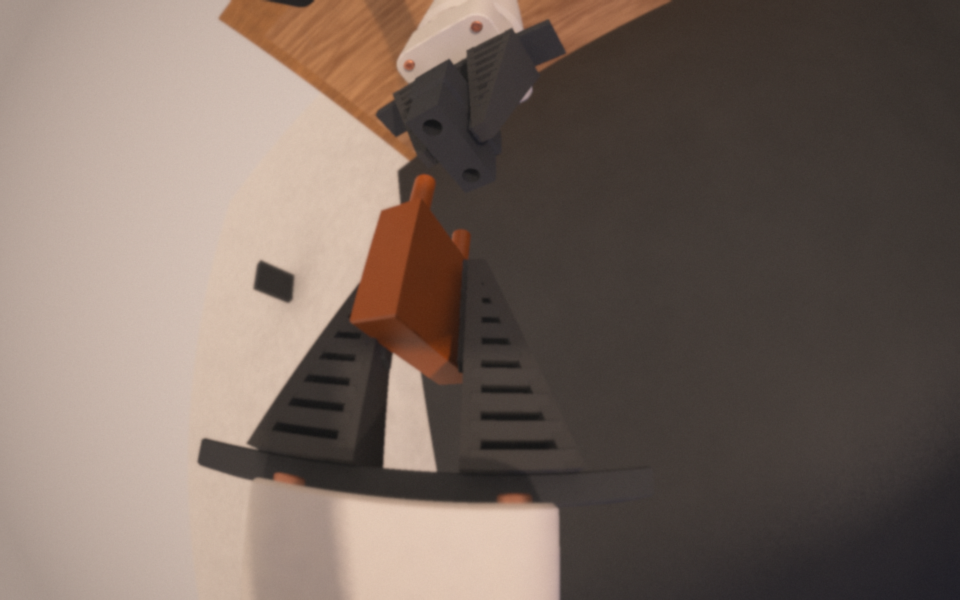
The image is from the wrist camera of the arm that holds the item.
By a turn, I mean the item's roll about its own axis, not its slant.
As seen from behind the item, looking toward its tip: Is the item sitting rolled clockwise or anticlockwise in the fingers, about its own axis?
anticlockwise
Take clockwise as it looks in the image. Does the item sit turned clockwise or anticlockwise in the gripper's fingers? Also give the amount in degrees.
anticlockwise, 25°
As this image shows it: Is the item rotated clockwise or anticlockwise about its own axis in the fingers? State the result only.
anticlockwise
